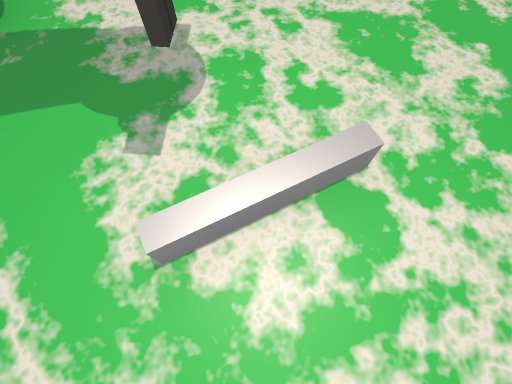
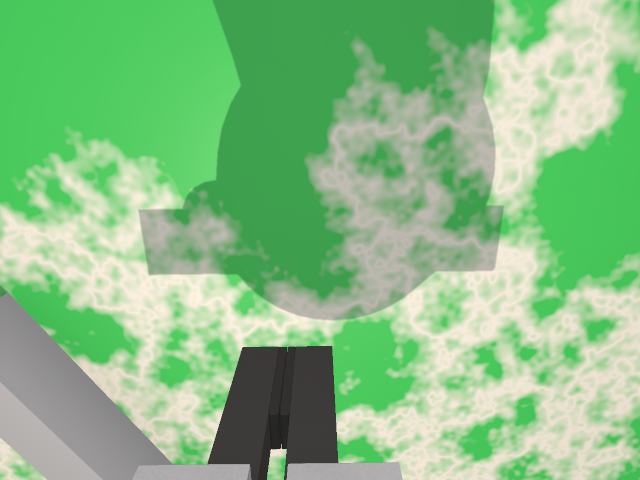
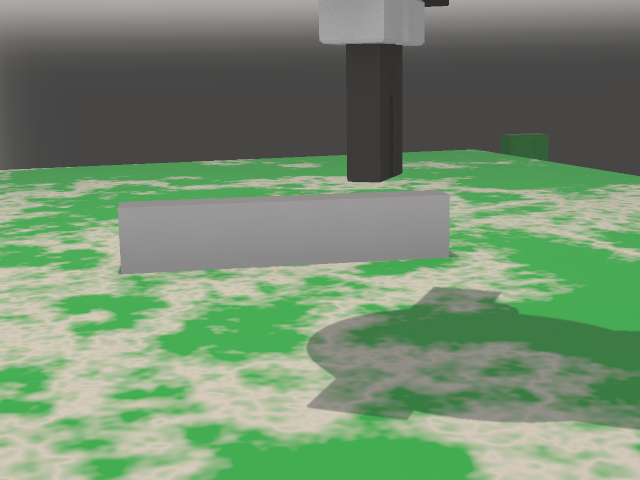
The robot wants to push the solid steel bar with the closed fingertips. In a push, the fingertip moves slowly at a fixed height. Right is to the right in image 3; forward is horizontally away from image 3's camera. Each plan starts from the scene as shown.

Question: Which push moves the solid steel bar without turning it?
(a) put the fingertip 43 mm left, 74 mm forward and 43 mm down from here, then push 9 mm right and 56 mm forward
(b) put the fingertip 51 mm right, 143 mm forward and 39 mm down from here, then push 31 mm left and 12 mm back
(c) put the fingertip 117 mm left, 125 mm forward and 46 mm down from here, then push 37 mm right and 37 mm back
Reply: (b)

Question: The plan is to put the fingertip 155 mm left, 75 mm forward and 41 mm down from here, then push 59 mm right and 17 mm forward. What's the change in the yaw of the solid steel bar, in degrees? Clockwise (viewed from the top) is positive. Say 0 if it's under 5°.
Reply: 0

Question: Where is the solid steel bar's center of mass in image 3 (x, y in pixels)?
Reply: (286, 230)

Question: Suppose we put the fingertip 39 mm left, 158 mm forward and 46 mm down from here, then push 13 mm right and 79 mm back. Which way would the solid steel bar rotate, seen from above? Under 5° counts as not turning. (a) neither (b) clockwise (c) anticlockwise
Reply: b

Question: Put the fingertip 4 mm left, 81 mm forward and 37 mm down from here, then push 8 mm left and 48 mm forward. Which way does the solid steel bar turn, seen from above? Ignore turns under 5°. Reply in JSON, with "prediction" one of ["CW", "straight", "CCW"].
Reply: {"prediction": "CCW"}

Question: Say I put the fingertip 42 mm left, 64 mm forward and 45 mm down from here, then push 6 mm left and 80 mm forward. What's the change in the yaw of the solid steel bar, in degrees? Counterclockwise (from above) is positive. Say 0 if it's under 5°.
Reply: -39
